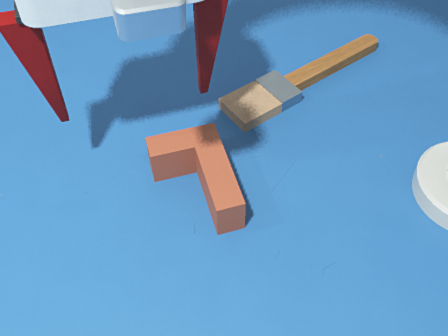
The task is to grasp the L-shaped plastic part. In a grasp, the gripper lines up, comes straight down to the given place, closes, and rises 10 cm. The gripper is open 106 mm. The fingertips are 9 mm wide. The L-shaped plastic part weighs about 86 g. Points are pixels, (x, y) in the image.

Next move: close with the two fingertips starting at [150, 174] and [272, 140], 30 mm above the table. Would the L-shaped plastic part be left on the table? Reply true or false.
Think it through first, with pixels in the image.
Way in: clear.
The fingers overlap it by 3 mm from their tips.
Width at the pads: 22 mm
Once gripped, the pads press on it head-on.
Weight: about 86 g
Center of mass: [202, 170], 9 mm horizontally from the middle of where it's gripped
The pads can hold that.
Answer: false
